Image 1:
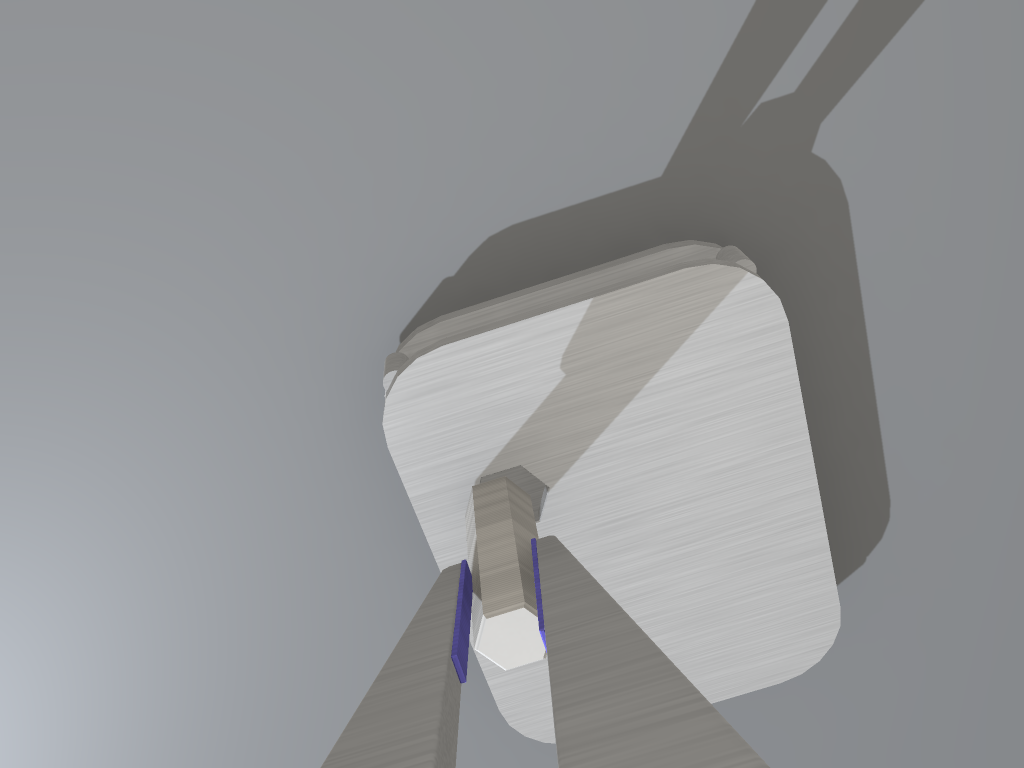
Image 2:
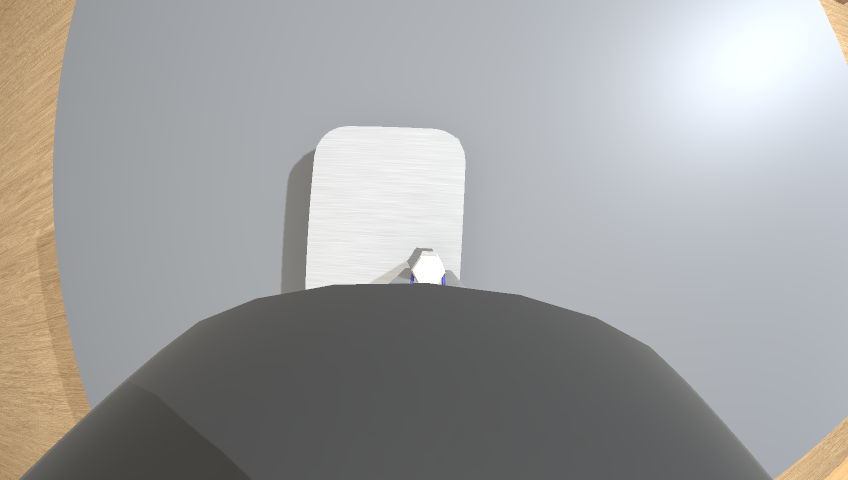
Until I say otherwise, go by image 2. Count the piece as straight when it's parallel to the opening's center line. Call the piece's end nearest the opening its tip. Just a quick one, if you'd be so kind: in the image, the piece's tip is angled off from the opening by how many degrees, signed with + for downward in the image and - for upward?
-2°

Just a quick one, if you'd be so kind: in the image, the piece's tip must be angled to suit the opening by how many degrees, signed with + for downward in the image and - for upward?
+2°

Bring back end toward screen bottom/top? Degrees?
Toward screen top, 2°

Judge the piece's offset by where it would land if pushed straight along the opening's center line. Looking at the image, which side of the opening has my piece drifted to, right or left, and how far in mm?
Right, 2.8 mm

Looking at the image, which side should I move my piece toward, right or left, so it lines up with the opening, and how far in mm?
Left, 2.8 mm
